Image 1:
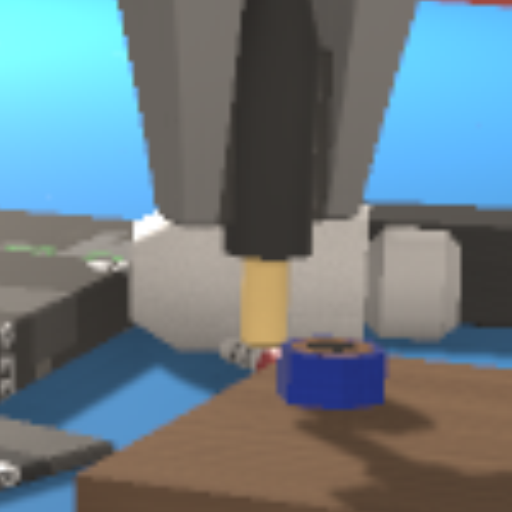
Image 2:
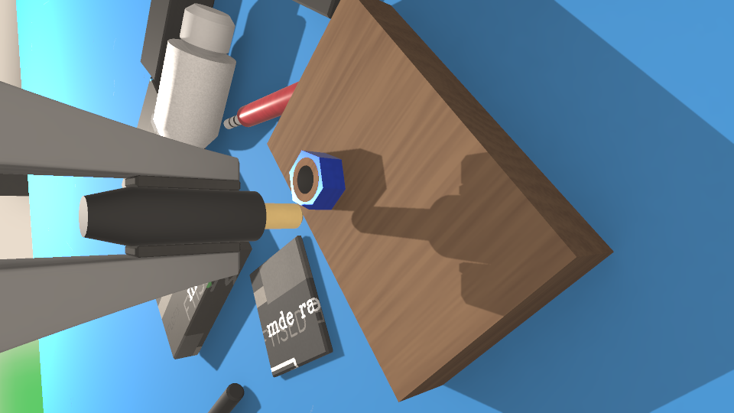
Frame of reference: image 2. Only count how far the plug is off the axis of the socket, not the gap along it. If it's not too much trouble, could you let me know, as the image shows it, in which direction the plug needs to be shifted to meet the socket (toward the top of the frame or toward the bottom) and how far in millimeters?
Toward the top of the frame, 8.0 mm

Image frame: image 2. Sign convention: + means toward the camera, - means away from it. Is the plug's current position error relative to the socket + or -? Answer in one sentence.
The error is -.
